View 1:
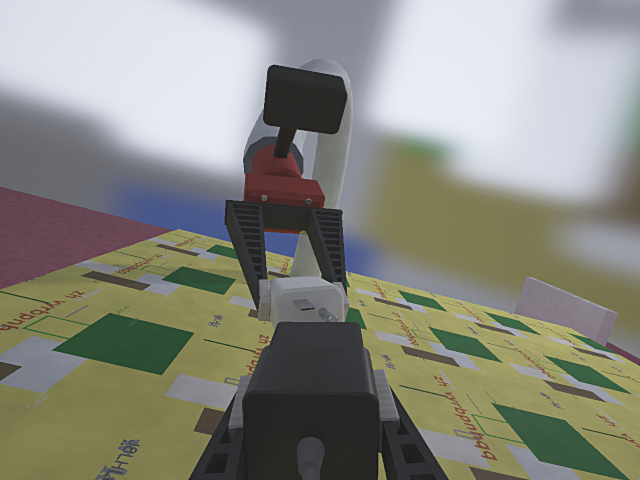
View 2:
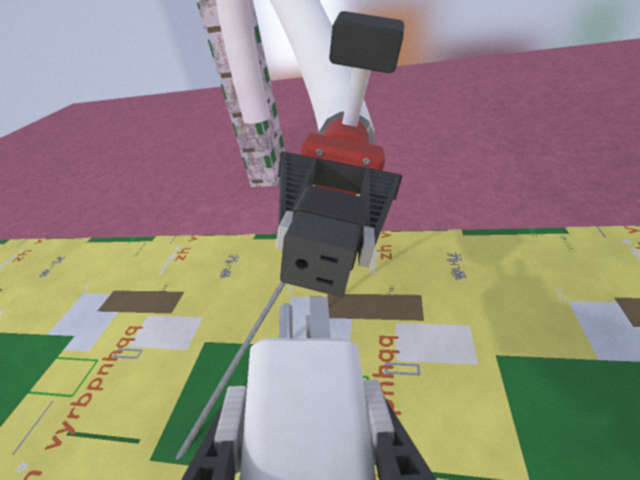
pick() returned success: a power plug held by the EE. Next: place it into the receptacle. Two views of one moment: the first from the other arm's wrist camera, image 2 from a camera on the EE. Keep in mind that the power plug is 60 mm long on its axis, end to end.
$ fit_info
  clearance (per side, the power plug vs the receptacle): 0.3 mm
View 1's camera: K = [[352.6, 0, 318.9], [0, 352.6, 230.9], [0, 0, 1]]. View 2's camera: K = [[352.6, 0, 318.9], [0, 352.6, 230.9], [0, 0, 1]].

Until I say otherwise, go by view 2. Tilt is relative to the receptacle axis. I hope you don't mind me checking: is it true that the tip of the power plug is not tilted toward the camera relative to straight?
No
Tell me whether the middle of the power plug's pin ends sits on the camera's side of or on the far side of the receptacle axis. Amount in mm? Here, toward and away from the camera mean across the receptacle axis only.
2 mm to the camera's side
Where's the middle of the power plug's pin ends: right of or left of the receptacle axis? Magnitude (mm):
0 mm
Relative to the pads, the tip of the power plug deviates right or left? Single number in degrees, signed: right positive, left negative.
0
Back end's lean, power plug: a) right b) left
a
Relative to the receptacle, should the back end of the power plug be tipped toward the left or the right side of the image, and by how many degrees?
Toward the left side, 18 degrees
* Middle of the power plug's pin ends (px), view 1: (320, 322)
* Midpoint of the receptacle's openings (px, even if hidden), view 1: (318, 357)
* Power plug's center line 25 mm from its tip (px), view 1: (307, 310)
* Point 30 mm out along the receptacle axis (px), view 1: (321, 321)
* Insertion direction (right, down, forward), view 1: [-0.04, 0.18, -0.98]
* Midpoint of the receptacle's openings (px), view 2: (315, 267)
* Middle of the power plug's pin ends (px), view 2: (302, 306)
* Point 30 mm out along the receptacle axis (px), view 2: (296, 321)
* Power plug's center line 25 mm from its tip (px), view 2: (303, 375)
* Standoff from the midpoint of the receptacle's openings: 24 mm
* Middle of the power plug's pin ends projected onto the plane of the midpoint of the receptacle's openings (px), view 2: (316, 264)
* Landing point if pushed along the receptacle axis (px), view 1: (317, 352)
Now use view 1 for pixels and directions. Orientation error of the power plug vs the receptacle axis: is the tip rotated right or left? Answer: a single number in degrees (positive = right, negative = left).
16
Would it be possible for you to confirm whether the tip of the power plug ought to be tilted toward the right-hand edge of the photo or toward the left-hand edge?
It ought to be tilted toward the left-hand edge.
